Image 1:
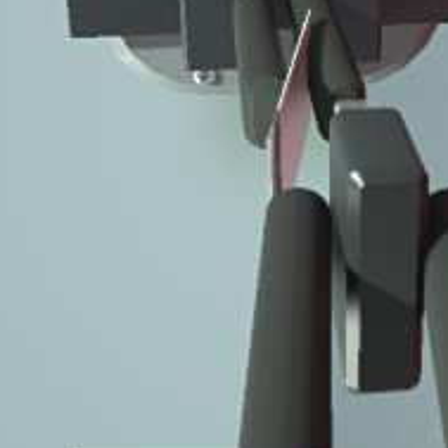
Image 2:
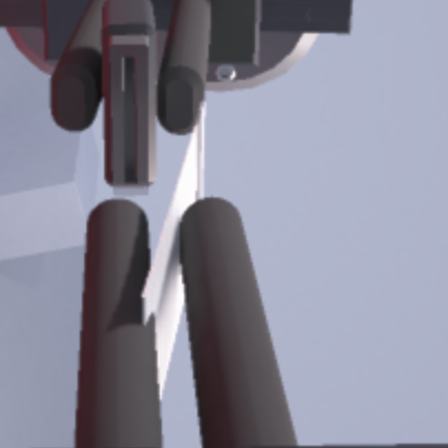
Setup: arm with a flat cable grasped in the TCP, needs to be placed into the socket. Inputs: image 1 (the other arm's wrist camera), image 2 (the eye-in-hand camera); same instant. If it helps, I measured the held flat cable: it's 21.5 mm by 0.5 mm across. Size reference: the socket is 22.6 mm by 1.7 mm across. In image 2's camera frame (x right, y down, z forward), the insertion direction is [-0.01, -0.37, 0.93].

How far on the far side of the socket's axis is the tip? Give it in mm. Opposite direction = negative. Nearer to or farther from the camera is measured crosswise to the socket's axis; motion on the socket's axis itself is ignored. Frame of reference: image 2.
6

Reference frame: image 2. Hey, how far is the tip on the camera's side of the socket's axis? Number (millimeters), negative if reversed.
-6

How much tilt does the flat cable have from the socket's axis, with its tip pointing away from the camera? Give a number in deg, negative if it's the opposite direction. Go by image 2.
1

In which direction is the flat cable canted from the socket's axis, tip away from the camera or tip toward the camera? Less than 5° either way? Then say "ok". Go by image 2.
ok

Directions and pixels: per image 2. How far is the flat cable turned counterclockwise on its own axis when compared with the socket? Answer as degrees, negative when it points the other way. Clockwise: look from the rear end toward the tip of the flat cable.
0

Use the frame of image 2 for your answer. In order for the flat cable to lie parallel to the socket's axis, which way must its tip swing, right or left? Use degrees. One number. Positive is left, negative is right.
11

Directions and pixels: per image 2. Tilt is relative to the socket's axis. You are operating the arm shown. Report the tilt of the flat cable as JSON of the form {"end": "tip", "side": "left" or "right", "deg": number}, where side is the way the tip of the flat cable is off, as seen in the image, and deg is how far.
{"end": "tip", "side": "right", "deg": 11}
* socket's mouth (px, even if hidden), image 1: (358, 193)
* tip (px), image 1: (270, 208)
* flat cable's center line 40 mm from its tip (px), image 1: (300, 98)
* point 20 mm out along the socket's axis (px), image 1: (340, 132)
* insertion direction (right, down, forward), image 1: [0.11, 0.38, -0.92]
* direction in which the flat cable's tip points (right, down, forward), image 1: [-0.08, 0.39, -0.92]
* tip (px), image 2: (201, 163)
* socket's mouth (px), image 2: (130, 122)
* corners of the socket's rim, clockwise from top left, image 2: (123, 57), (134, 57), (135, 184), (125, 184)
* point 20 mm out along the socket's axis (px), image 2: (131, 175)
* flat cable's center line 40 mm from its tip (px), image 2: (166, 298)
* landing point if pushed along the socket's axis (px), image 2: (198, 147)
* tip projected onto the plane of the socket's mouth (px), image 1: (273, 229)

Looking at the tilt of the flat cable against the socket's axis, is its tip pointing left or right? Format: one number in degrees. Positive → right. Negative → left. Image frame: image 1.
-11

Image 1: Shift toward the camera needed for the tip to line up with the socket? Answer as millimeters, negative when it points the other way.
3

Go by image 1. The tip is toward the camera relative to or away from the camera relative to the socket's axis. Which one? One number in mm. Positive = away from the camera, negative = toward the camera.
3
